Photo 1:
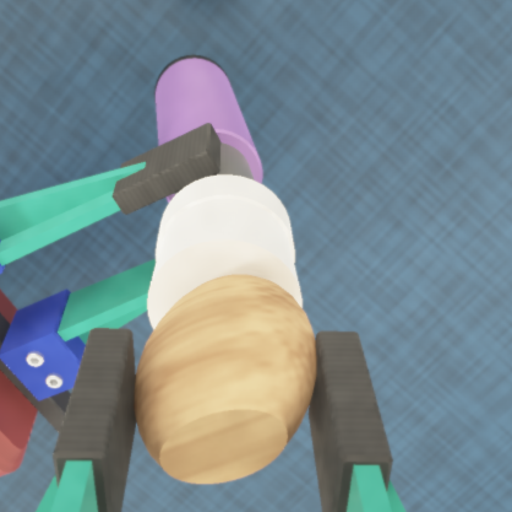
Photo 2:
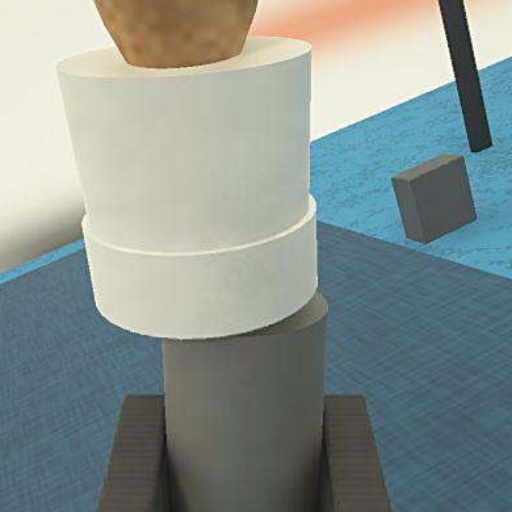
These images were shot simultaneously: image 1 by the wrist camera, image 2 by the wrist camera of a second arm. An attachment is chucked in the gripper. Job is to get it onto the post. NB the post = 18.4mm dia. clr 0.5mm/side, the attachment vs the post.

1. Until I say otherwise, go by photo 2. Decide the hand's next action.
Swing the attachment's rear end 3.8° right and 5.4° away from the camera, pivoting on its leading end. Shift the attachment 4.1 mm right and 1.4 mm towards the camera. Then guide it straight on.
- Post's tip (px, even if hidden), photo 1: x=228, y=250
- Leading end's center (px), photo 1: x=225, y=234
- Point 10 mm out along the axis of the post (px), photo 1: x=234, y=277
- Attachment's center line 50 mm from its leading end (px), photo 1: x=223, y=421
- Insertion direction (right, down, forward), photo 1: [-0.11, -0.52, 0.85]
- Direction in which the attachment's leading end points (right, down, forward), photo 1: [0.01, -0.51, 0.86]
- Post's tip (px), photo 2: x=244, y=303
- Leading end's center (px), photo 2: x=206, y=286
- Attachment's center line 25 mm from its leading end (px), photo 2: x=183, y=49
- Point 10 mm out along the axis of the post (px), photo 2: x=244, y=214
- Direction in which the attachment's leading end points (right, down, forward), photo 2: [0.06, 0.88, 0.47]
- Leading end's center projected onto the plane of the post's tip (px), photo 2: x=207, y=299
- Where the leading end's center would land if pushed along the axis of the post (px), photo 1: x=224, y=231
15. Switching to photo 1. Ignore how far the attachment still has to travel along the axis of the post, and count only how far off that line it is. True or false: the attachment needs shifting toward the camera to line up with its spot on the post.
False
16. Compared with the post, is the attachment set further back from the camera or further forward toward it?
Further forward
